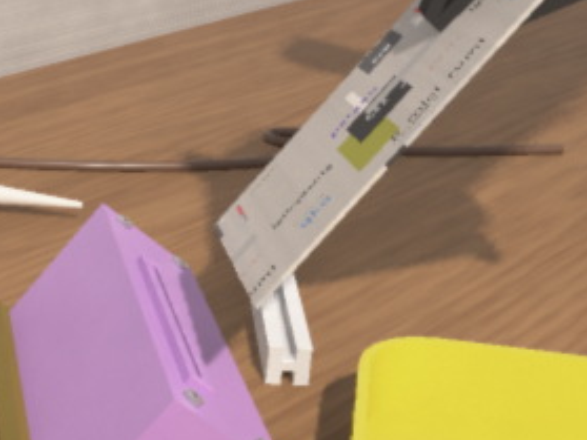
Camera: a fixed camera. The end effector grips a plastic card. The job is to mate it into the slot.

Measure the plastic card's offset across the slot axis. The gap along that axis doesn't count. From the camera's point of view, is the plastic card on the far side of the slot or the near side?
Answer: The near side
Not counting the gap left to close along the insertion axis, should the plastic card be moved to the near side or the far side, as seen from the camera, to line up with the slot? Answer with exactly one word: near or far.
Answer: far
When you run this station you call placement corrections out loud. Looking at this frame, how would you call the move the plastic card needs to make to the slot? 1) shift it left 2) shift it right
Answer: 1
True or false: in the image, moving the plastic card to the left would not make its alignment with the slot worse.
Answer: True
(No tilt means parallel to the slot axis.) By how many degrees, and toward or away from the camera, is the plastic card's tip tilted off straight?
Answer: 2 degrees, toward the camera.
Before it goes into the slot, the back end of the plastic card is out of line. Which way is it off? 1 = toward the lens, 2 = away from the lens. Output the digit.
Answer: 2
